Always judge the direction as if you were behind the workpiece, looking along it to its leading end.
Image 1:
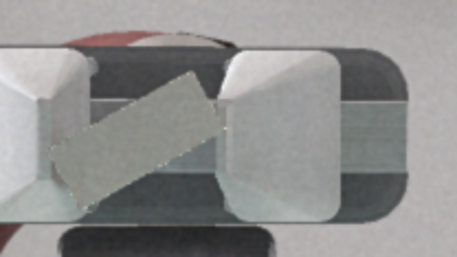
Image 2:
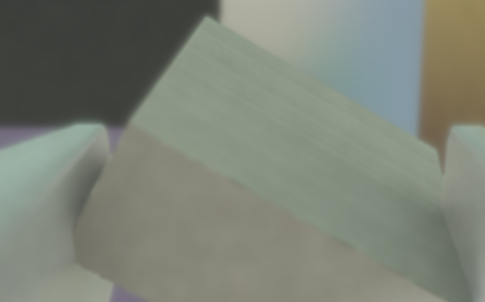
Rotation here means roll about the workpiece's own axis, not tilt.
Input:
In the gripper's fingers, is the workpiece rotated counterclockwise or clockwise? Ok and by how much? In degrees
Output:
Clockwise, 30 degrees

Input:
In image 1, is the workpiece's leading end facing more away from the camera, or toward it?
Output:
Toward

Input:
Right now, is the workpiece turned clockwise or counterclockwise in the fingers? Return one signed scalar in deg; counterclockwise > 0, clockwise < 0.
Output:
-30
